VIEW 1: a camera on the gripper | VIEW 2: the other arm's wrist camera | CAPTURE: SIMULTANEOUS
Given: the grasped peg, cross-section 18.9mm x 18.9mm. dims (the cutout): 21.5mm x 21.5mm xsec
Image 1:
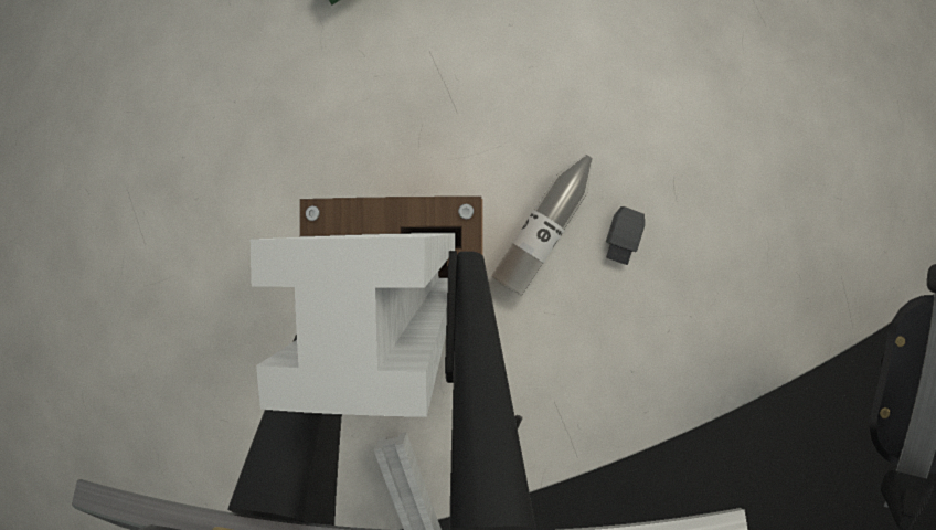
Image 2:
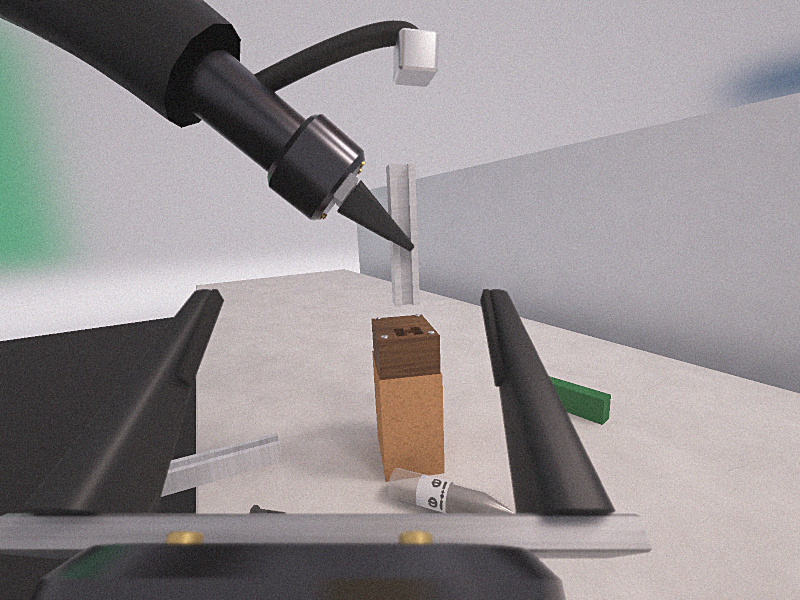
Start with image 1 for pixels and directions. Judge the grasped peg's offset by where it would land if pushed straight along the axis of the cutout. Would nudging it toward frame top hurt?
No
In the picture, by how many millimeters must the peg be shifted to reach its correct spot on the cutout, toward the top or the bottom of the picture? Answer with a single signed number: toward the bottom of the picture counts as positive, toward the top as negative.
-0.9 mm
